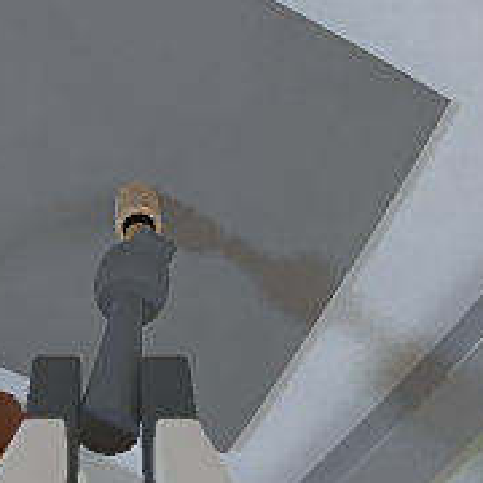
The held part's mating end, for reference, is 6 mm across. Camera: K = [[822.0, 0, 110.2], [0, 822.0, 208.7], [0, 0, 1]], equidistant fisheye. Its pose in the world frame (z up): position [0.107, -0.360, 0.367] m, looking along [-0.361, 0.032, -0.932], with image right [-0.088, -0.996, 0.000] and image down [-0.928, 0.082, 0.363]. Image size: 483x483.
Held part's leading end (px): [140, 235]
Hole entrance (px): [138, 228]
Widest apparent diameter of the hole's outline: 31 px
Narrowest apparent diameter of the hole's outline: 28 px
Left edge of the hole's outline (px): [123, 229]
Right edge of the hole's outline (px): [154, 226]
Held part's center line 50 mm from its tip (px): [115, 382]
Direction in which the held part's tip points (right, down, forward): [0.11, -0.42, 0.90]
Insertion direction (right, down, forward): [0.00, -0.36, 0.93]
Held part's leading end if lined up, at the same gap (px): [139, 241]
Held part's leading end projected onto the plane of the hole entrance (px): [139, 222]
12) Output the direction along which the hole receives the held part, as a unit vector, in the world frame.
[0.00, 0.00, -1.00]
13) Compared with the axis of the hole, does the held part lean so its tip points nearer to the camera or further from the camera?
Nearer
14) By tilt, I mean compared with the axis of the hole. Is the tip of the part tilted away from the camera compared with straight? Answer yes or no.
no
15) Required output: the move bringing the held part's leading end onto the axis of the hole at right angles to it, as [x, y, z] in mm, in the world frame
[-1.2, 0.1, 0.0]
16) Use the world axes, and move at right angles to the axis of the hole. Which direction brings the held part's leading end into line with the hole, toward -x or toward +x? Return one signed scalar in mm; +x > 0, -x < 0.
-1.2
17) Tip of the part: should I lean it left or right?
Left.
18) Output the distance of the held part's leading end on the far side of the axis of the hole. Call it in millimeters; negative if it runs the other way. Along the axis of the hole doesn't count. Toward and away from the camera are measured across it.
-1.2
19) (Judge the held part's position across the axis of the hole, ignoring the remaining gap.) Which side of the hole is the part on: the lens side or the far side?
the lens side
